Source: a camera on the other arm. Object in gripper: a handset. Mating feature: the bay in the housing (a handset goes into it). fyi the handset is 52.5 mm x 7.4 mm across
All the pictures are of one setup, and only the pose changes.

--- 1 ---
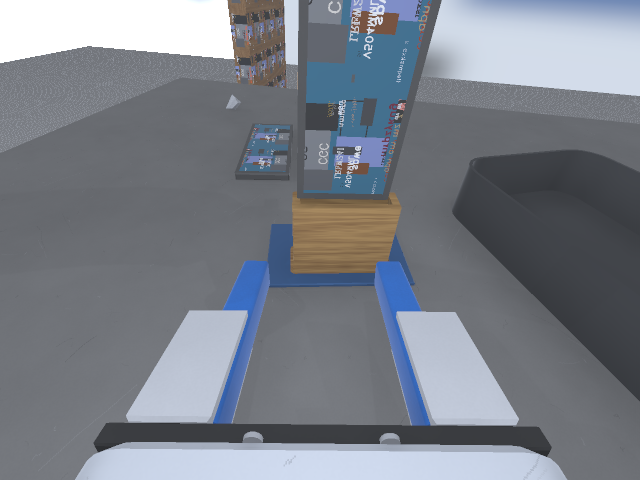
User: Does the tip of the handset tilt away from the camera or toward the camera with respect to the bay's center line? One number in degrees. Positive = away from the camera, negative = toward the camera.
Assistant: 4.2
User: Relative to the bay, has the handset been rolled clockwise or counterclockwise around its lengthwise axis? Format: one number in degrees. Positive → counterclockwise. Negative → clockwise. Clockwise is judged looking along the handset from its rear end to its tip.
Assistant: 0.0
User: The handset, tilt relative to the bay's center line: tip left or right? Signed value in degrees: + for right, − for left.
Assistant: -1.6
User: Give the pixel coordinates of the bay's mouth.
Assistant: (345, 199)

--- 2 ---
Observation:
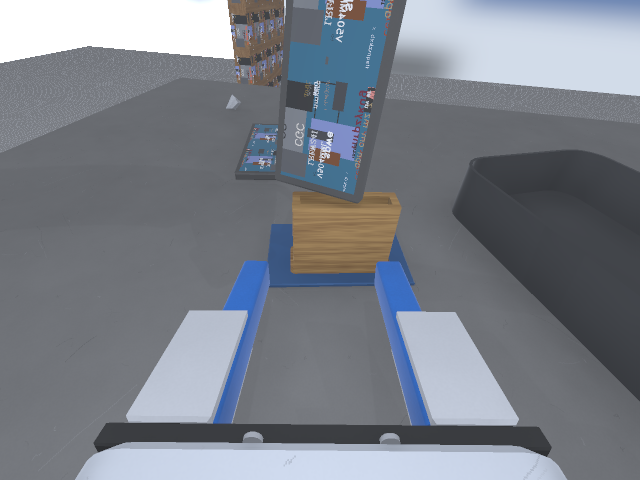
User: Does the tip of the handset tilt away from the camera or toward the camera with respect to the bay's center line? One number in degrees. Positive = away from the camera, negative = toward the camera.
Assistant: -10.6
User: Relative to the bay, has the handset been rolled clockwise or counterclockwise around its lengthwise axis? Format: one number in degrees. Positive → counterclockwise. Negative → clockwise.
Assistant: -27.4
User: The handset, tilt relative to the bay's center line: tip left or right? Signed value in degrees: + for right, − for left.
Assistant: -4.7
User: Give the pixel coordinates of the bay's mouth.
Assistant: (345, 199)
